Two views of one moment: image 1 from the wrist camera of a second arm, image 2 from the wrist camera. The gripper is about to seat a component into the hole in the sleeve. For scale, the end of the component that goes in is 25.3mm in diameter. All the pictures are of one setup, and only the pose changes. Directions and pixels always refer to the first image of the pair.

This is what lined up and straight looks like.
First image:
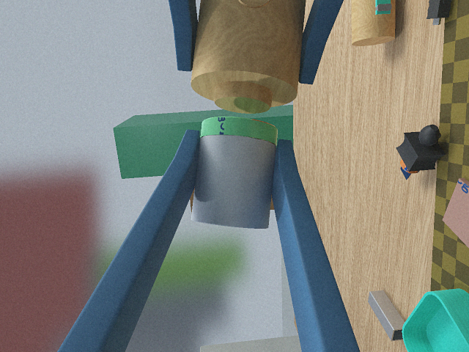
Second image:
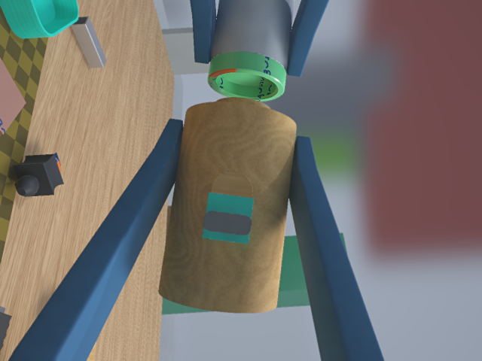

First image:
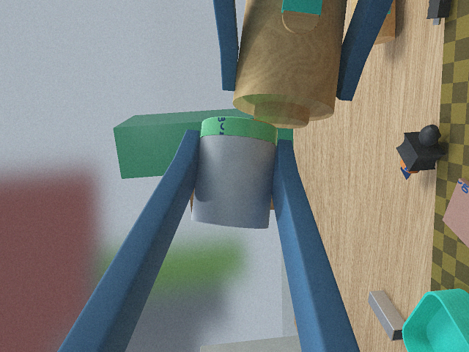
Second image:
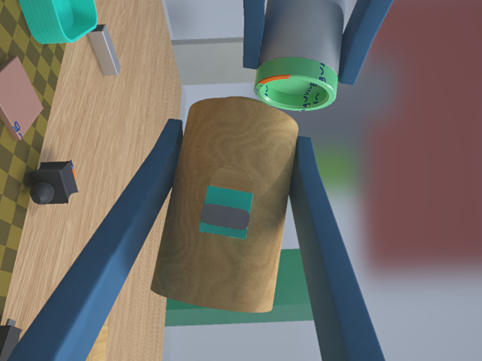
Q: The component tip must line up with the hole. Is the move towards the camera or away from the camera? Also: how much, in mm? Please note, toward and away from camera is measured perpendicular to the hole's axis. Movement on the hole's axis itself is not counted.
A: 9.7 mm towards

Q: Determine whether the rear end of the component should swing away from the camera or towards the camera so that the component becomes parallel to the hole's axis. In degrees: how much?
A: 2 degrees away
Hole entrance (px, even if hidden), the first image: (239, 126)
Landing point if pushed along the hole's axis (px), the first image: (279, 135)
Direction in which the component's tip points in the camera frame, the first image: [-0.13, 0.99, -0.04]

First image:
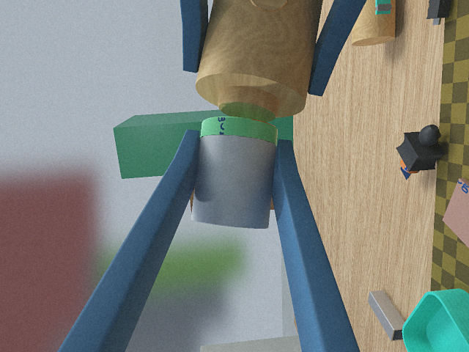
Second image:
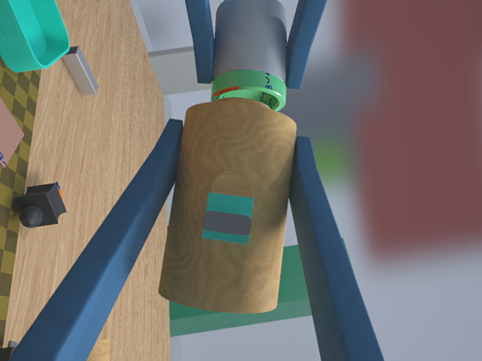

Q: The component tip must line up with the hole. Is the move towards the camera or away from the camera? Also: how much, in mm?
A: 5.9 mm away

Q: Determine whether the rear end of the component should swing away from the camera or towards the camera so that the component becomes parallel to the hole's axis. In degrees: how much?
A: 3 degrees towards
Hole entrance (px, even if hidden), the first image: (239, 126)
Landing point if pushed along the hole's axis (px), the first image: (245, 124)
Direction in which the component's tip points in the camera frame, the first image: [-0.19, 0.98, -0.12]
